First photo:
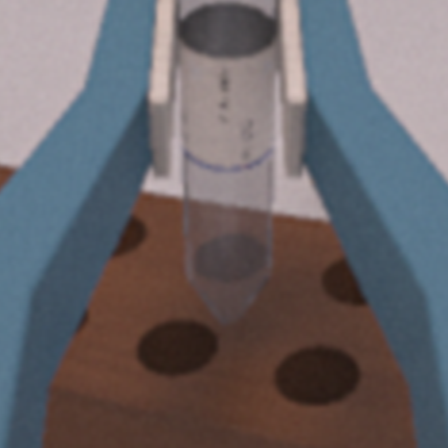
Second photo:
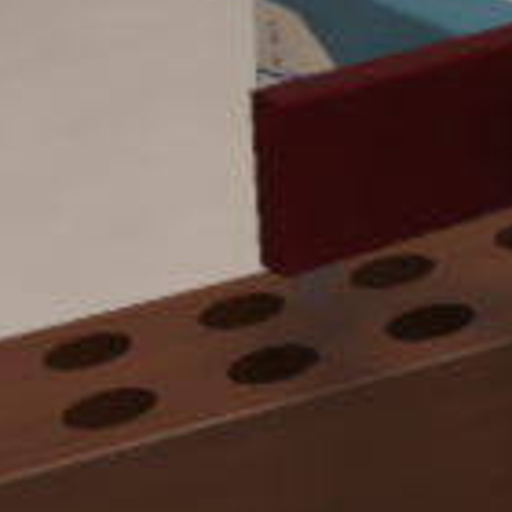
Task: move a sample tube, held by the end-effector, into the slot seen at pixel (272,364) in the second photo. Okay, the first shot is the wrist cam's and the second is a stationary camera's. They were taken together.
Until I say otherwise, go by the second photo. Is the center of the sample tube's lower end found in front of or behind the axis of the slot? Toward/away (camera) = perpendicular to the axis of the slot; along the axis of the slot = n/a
Behind
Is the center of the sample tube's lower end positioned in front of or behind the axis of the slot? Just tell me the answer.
Behind
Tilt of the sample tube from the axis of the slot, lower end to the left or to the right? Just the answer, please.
Left
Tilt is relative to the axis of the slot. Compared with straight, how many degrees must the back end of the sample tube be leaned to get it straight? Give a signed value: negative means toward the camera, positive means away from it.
+3°
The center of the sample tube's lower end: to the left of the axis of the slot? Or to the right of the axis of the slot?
Right
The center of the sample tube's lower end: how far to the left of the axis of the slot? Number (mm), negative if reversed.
-8.0
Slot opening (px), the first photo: (177, 347)
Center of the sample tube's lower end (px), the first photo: (228, 317)
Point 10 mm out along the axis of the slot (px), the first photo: (169, 304)
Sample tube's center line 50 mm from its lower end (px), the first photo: (227, 83)
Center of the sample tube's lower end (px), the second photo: (314, 306)
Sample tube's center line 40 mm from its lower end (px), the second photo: (302, 60)
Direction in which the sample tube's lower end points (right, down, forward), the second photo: [-0.01, 0.93, 0.36]
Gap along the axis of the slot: 5.9 mm
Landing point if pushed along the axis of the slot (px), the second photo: (322, 341)
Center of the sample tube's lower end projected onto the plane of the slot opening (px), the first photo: (232, 342)
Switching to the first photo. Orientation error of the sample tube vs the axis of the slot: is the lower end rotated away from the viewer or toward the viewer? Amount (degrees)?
Away, 7°
